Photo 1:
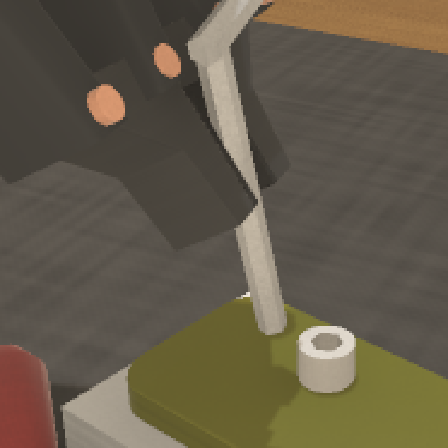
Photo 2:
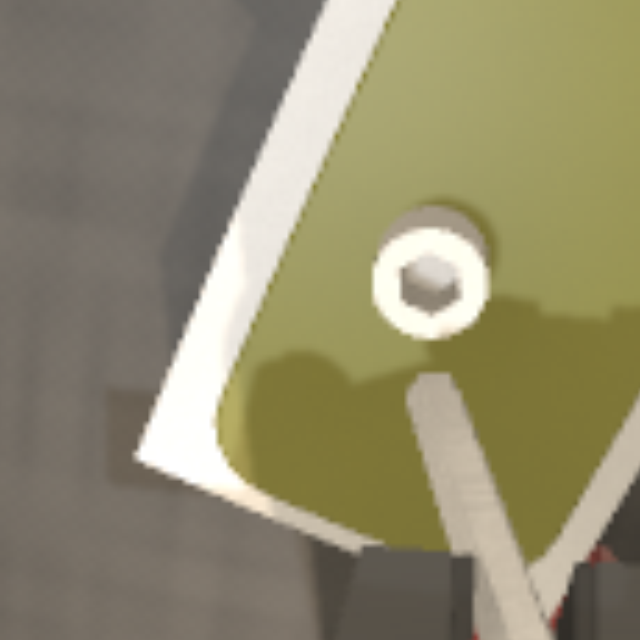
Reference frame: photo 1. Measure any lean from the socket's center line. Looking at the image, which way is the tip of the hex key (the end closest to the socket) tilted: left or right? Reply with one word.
right

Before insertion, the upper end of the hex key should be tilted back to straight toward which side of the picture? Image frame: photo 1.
Right

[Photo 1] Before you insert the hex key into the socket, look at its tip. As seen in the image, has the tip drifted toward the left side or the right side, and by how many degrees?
The right side, 8 degrees

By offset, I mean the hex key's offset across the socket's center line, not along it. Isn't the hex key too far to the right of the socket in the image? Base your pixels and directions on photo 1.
No

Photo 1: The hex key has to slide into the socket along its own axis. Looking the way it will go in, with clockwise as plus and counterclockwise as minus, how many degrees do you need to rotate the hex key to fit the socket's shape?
+20°

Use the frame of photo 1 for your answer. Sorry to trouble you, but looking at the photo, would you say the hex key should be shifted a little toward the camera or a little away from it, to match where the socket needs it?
toward

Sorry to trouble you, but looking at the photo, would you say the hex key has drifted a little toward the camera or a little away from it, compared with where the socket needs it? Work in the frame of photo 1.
away

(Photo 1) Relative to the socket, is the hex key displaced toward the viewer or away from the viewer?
Away from the viewer

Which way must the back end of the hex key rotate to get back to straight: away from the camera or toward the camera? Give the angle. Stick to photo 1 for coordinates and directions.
Away from the camera, 10°
